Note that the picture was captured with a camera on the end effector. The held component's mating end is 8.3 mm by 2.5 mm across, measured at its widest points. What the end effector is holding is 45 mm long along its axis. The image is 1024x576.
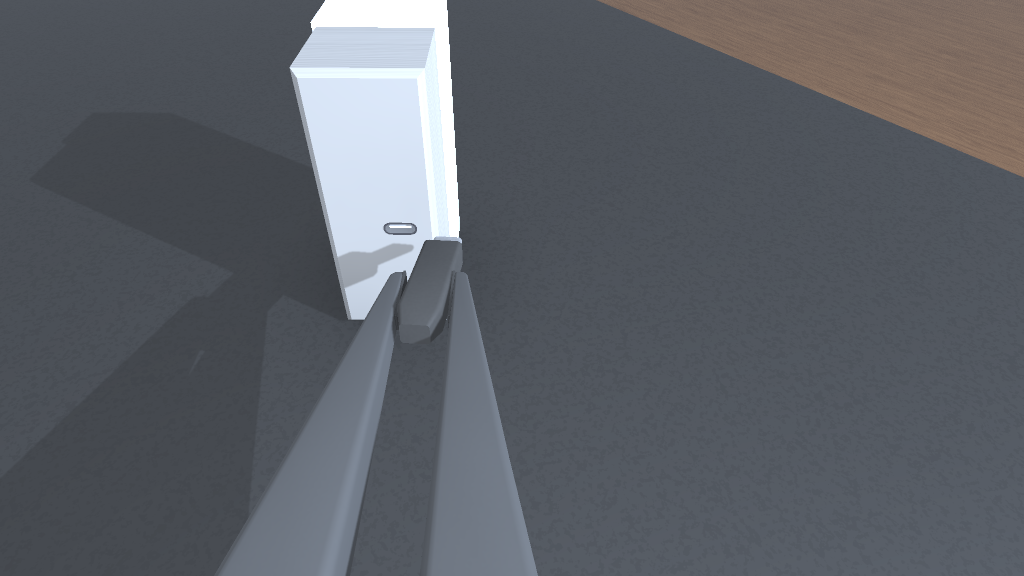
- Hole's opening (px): (400, 228)
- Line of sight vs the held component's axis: 31°
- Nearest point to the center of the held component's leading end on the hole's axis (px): (396, 246)
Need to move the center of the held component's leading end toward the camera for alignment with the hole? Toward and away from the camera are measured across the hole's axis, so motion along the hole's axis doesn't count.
No
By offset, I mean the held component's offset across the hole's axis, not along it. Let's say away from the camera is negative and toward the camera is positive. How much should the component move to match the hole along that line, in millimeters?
-6 mm
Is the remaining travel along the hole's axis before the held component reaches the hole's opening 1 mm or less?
No
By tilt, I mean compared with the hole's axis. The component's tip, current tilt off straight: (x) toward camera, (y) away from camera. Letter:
y
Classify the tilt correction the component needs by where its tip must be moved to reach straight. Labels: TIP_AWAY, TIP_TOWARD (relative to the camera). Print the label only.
TIP_TOWARD
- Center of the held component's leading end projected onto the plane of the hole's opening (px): (450, 222)
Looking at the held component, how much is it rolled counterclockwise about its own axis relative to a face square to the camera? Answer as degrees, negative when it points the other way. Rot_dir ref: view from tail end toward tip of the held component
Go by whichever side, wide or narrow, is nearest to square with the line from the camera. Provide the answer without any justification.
20
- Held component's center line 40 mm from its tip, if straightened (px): (436, 339)
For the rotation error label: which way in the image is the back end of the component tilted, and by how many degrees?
Left, 7°
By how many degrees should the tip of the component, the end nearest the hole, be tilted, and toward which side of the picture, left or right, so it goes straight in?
7° to the left
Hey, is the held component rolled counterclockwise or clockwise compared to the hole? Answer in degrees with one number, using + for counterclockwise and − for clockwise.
0
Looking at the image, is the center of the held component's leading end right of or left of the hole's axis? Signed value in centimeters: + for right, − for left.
1.4
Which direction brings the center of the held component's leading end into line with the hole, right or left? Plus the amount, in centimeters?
Left, 1.4 cm
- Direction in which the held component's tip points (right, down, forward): [0.09, -0.55, 0.83]
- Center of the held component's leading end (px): (448, 240)
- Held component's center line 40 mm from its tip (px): (419, 321)
